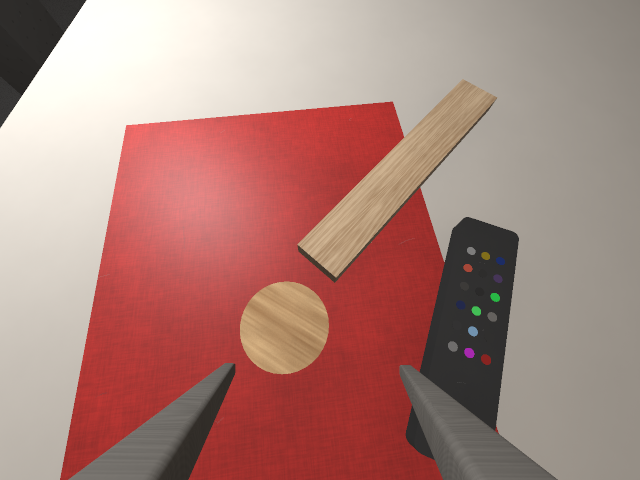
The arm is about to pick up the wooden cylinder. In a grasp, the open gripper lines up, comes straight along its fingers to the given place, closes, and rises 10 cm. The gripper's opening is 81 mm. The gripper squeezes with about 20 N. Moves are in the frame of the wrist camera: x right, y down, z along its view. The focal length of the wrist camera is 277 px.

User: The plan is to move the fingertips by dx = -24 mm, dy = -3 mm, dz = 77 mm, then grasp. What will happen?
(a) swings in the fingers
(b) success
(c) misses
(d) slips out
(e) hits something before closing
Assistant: b

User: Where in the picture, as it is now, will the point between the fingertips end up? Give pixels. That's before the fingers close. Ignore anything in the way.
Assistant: [287, 318]
